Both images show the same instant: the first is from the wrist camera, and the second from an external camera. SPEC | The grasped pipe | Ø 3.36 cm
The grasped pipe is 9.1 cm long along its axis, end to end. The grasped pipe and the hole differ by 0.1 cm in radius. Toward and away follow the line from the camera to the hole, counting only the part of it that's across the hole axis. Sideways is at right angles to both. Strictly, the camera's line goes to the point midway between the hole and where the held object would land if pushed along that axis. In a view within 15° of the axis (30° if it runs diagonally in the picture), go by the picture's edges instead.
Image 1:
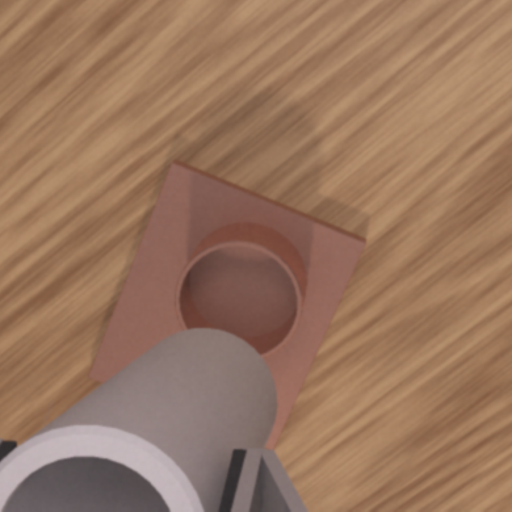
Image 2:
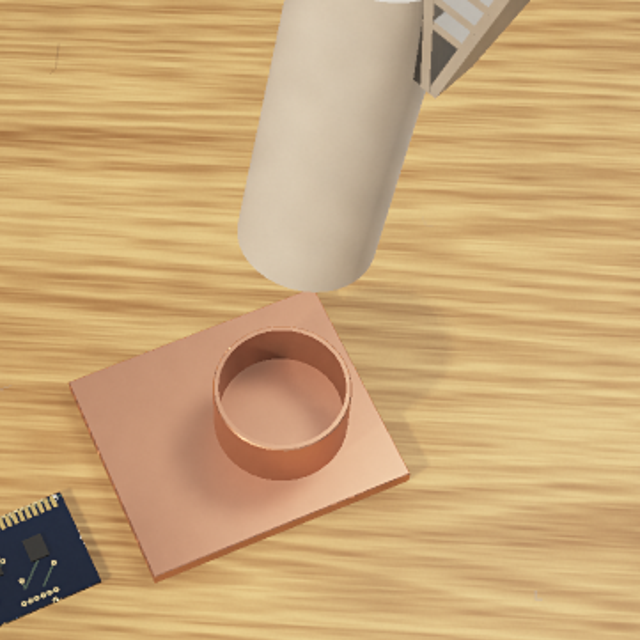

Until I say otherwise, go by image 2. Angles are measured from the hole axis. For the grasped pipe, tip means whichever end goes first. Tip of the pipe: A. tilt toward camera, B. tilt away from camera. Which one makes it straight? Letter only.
B
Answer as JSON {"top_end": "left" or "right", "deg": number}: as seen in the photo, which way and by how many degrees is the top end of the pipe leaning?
{"top_end": "right", "deg": 7}
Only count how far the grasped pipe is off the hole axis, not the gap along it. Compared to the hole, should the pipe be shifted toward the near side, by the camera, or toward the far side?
Toward the near side, 1.8 mm.
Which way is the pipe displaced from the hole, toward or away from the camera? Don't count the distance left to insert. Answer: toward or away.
away
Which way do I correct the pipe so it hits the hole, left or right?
left
